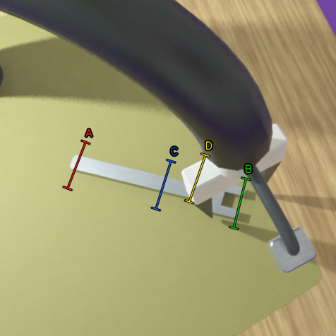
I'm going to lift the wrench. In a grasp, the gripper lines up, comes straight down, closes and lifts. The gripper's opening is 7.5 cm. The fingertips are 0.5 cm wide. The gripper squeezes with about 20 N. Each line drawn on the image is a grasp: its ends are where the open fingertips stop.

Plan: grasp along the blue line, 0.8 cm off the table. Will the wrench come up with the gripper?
Yes
